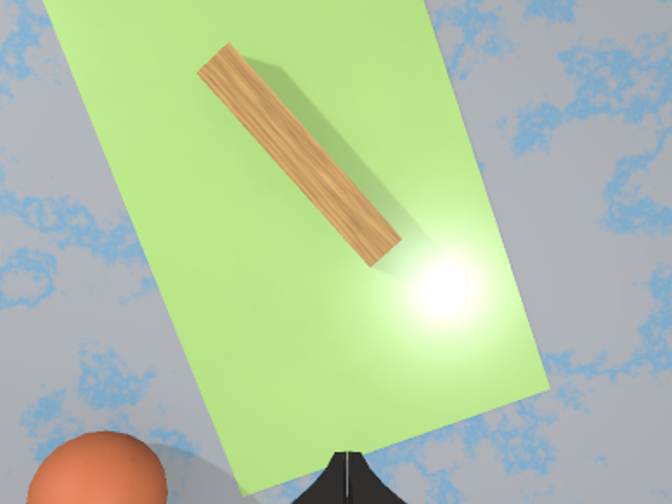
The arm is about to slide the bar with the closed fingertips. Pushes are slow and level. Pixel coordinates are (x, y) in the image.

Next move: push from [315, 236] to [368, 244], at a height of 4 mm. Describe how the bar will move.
It slides, and turns counterclockwise by about 10° (seen from above).

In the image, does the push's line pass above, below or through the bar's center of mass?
Below it

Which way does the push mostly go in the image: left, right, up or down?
right
